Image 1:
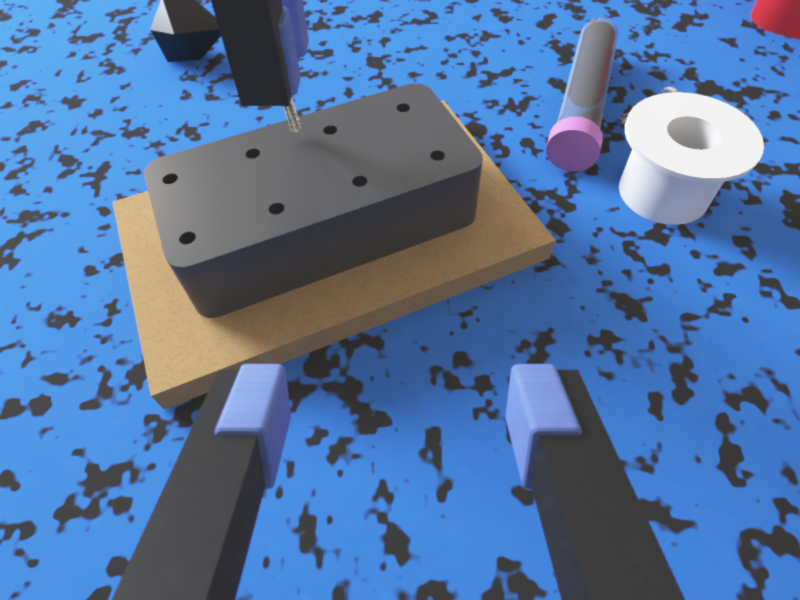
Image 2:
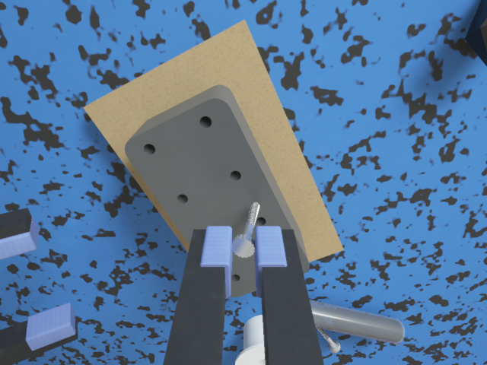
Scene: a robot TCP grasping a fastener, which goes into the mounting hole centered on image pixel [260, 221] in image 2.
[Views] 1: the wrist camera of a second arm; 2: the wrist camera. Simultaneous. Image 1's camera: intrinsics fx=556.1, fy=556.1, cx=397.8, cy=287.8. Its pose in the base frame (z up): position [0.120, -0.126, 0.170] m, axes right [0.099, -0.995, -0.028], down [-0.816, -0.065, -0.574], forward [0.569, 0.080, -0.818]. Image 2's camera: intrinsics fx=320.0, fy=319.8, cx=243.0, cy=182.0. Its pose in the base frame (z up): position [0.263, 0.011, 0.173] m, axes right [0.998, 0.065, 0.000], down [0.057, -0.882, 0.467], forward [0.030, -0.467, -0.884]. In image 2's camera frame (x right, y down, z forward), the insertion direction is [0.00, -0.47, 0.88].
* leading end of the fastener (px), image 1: (295, 127)
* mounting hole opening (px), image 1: (330, 129)
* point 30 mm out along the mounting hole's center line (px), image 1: (318, 53)
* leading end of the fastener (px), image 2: (255, 205)
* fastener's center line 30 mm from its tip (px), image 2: (244, 244)
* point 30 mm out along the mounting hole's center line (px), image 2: (264, 262)
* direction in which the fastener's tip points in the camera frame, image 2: [0.19, -0.45, 0.87]
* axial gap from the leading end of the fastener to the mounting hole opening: 3.2 mm
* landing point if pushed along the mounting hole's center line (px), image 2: (255, 202)
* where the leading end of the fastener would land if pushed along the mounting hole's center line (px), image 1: (297, 135)
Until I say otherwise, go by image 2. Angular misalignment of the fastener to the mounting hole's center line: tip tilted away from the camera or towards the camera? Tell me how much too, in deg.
away, 1.5 degrees
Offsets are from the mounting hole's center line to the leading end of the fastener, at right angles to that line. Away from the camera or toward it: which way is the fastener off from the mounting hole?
toward
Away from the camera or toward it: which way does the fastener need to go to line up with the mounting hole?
away
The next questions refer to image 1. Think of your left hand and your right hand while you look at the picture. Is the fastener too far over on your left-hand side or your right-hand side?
It's too far over on the left-hand side.
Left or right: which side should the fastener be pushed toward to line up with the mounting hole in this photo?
right
